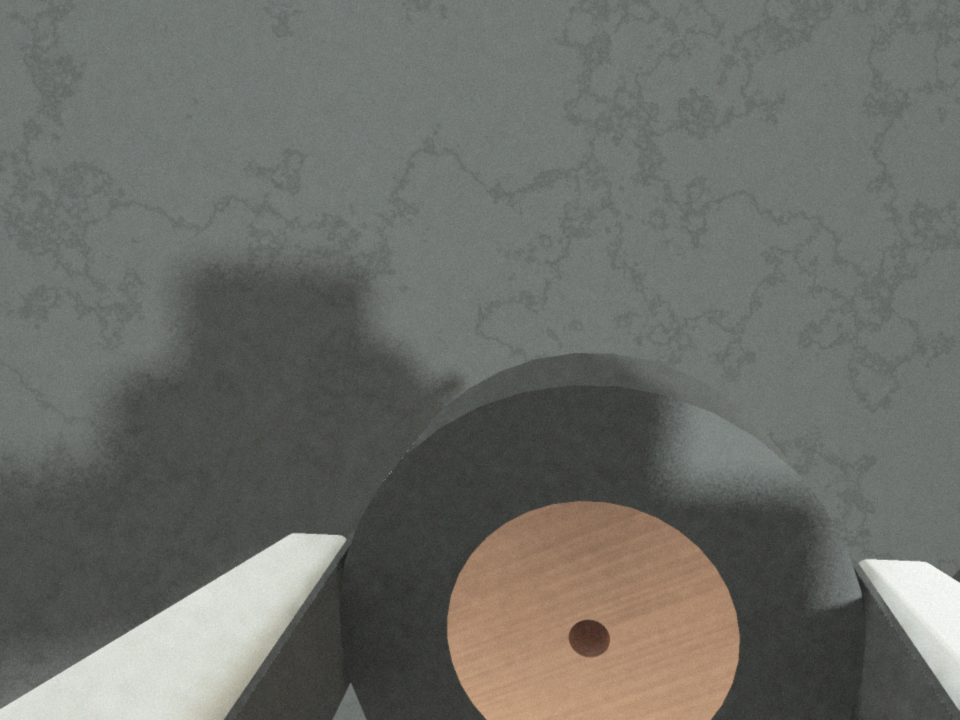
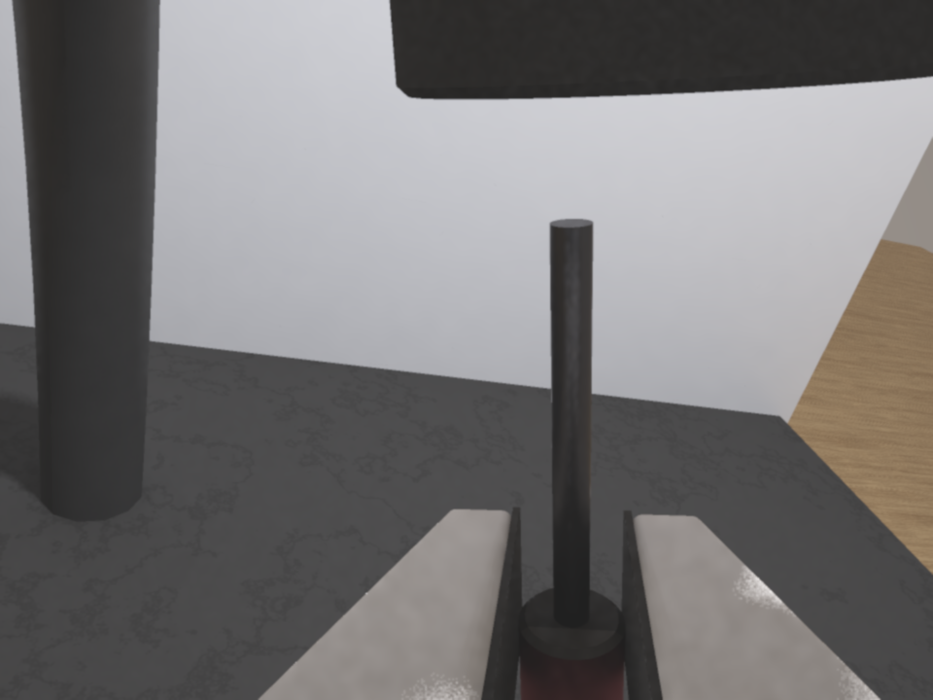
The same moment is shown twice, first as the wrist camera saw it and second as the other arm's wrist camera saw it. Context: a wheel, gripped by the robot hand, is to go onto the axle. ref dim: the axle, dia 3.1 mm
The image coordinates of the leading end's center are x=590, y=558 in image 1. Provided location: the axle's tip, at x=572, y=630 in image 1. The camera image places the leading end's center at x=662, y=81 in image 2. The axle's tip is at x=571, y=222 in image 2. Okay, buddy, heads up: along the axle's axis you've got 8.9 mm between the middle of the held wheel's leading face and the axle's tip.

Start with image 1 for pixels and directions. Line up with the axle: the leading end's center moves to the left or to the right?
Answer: Left
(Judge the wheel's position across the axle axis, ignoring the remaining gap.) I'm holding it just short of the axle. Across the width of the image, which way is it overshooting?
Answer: To the right.
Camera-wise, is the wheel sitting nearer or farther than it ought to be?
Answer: nearer
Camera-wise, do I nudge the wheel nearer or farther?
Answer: farther
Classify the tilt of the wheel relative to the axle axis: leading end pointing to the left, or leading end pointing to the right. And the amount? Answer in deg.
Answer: 0°
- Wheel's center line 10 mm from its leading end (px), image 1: x=589, y=606
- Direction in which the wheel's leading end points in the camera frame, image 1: [0.15, -0.18, 0.97]
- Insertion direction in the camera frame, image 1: [0.15, -0.18, 0.97]
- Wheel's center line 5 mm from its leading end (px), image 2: x=665, y=12
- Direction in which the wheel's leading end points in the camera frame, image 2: [0.05, 0.93, 0.36]
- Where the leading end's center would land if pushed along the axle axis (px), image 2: x=658, y=194
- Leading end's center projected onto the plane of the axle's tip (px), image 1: x=590, y=524
